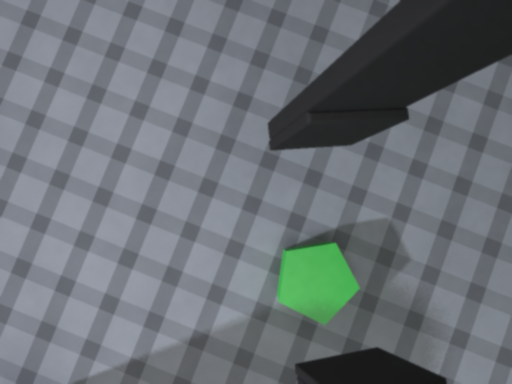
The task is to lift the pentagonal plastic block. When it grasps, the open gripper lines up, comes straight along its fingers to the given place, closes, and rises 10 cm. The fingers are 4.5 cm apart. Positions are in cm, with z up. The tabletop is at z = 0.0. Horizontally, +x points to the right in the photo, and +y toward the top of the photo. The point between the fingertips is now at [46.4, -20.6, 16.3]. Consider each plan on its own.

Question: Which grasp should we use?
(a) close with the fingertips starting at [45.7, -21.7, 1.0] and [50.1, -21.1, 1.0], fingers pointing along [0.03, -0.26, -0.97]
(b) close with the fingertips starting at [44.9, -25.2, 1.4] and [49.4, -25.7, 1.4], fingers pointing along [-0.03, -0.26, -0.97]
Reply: (a)
